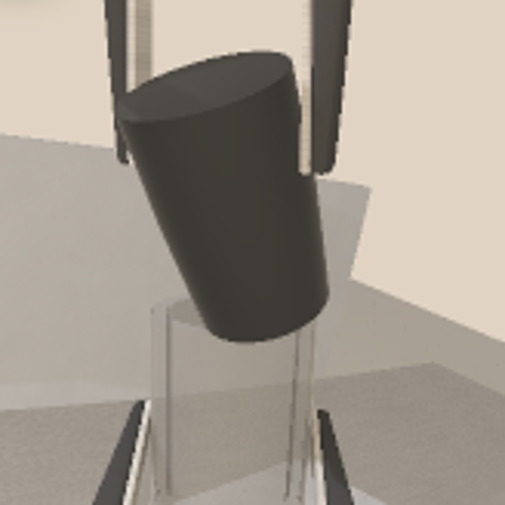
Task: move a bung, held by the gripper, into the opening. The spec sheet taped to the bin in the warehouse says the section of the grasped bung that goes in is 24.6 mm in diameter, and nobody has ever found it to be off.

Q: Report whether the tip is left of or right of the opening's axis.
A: right
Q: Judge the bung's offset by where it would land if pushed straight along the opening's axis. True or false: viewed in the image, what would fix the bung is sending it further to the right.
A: False
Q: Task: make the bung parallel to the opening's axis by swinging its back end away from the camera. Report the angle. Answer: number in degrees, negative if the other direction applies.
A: 19
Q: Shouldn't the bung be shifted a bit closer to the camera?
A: No
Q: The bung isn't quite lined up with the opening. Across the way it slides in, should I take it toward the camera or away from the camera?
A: away
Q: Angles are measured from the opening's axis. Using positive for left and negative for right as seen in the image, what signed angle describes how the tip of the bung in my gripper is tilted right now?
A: -15°
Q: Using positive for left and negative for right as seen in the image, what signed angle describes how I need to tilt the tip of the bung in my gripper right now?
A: 15°
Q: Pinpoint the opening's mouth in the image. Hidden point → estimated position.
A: (233, 310)
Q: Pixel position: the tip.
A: (264, 301)
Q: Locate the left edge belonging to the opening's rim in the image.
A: (167, 308)
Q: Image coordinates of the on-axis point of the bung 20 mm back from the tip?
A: (234, 193)
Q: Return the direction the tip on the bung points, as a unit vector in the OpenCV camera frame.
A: [0.29, 0.85, 0.44]
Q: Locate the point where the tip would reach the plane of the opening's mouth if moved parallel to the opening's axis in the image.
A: (263, 339)
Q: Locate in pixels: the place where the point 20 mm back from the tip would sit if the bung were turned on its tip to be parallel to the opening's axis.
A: (267, 178)
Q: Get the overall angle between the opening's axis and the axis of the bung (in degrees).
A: 24
